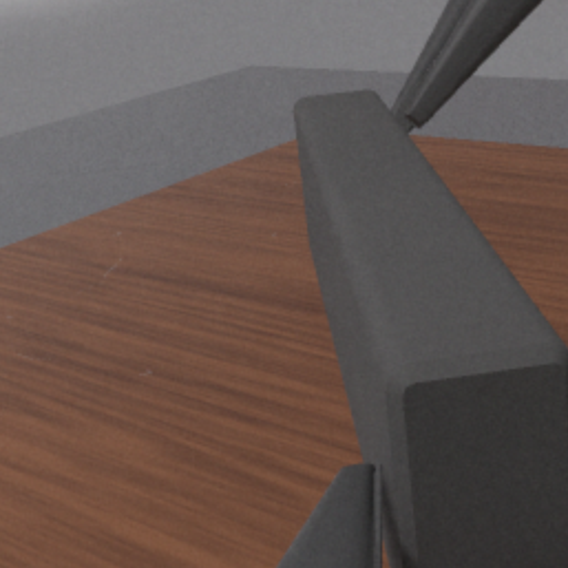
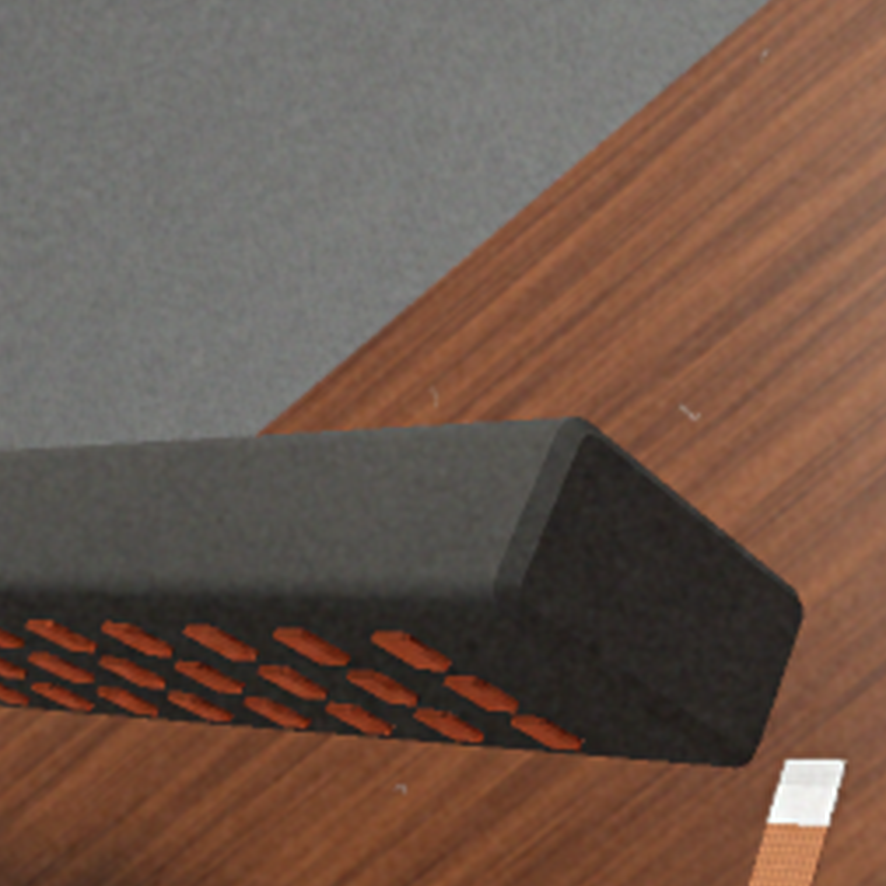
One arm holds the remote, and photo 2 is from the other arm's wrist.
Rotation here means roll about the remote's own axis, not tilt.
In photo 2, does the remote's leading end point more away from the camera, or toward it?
Toward

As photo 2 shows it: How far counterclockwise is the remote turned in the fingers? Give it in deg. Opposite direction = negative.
-4

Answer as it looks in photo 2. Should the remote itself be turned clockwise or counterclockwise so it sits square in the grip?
Counterclockwise

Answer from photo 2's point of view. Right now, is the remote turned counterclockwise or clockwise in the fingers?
Clockwise
